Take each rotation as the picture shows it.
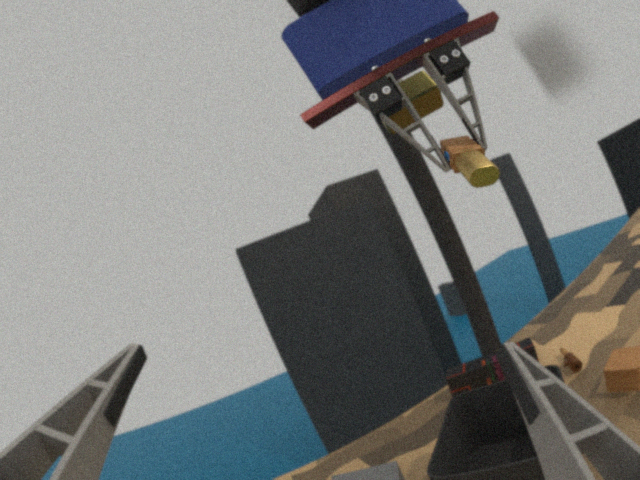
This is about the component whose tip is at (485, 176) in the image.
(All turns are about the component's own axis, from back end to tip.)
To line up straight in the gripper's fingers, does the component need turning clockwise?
No
